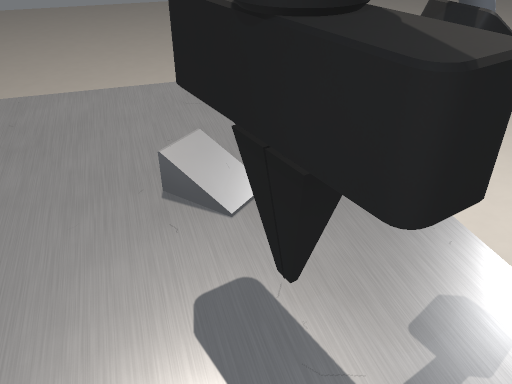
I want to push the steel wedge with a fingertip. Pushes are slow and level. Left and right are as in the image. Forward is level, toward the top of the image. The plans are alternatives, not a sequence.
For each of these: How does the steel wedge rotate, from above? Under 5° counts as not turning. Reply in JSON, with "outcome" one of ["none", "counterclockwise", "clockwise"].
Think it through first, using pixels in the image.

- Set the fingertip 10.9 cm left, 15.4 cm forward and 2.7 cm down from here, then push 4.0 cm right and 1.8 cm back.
Center of mass: [204, 172]
Path: [142, 169] to [187, 181]
Looking along the push, its line passes 0.6 cm right of the center of mass.
Pushing on the right turns it counterclockwise.
Answer: {"outcome": "counterclockwise"}

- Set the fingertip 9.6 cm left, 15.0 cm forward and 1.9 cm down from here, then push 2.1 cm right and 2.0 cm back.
Center of mass: [204, 172]
Path: [155, 163] to [178, 176]
Looking along the push, its line passes 1.8 cm right of the center of mass.
Pushing on the right turns it counterclockwise.
Answer: {"outcome": "counterclockwise"}
